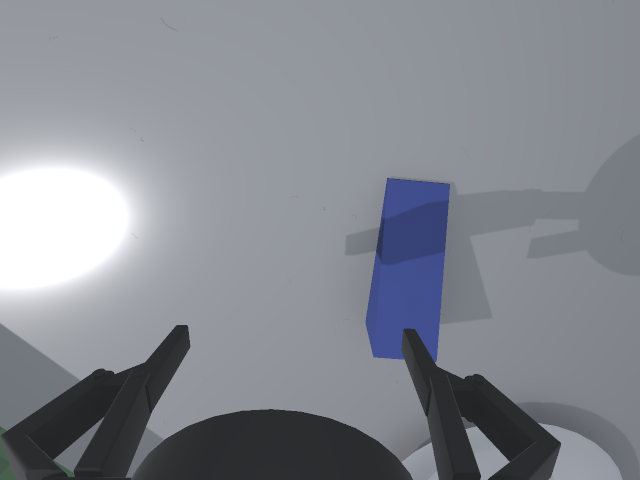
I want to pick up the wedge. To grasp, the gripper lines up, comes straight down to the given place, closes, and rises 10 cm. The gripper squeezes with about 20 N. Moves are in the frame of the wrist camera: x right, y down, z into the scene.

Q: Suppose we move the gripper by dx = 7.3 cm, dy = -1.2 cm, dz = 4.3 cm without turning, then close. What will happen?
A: The fingers miss it, and close on air.
